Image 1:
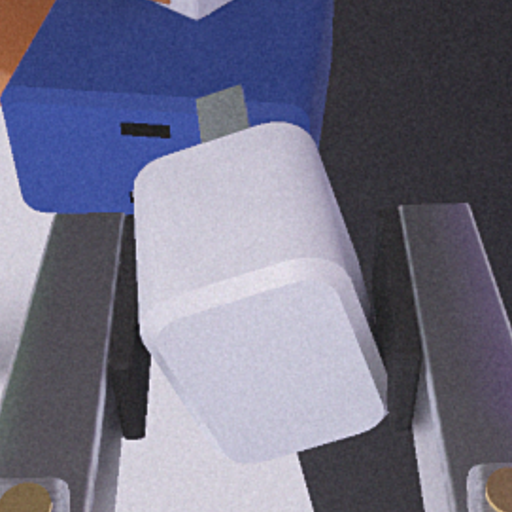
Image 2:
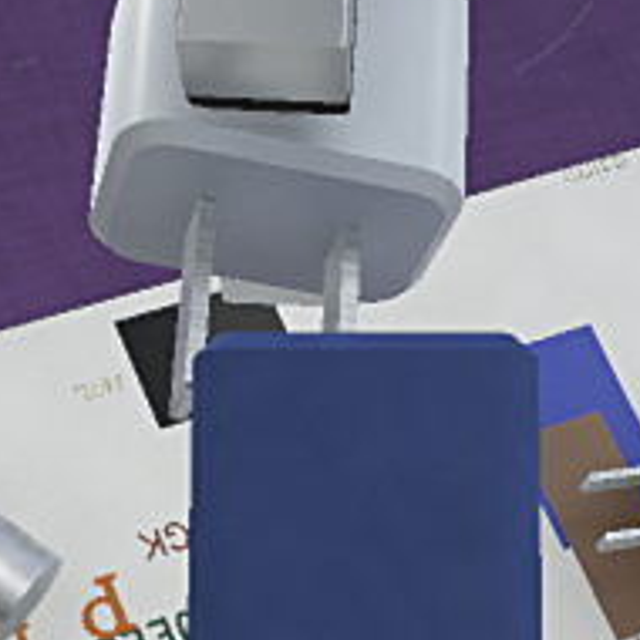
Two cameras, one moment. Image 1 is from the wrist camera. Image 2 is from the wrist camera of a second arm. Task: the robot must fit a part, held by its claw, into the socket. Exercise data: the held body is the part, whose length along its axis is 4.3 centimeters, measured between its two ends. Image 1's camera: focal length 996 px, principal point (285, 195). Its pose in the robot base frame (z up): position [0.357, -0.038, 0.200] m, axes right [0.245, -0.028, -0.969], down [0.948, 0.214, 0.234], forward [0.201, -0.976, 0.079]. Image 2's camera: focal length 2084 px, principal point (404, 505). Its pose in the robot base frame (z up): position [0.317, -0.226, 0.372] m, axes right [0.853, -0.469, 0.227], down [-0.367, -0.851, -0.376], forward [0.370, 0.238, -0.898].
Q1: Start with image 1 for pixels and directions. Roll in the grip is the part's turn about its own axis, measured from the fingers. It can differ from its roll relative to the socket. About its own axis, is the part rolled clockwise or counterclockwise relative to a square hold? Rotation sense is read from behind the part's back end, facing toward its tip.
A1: counterclockwise
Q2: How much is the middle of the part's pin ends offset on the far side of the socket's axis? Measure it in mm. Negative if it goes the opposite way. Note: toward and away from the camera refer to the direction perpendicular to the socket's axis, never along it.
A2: -12
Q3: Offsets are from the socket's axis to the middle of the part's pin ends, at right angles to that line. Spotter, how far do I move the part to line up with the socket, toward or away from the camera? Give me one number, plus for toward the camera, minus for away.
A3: -12 mm
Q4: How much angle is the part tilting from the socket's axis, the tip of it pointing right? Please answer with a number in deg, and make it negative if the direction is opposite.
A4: -15
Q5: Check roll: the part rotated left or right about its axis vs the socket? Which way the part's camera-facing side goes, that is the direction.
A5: left
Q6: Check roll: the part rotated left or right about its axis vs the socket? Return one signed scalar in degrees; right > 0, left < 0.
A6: -17
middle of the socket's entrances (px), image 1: (149, 165)
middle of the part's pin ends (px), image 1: (235, 129)
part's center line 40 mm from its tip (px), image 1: (274, 359)
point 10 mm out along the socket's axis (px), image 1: (133, 210)
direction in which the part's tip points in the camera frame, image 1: [-0.14, -0.67, 0.73]
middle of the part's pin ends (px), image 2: (259, 417)
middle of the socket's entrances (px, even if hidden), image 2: (363, 400)
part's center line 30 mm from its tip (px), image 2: (280, 121)
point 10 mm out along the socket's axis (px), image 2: (364, 275)
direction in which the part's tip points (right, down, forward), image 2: [-0.03, 0.90, -0.43]
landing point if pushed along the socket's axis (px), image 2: (259, 438)
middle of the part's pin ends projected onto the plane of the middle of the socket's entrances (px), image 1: (237, 121)
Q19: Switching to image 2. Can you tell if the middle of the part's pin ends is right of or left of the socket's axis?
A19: left
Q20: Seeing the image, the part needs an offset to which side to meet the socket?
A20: The right
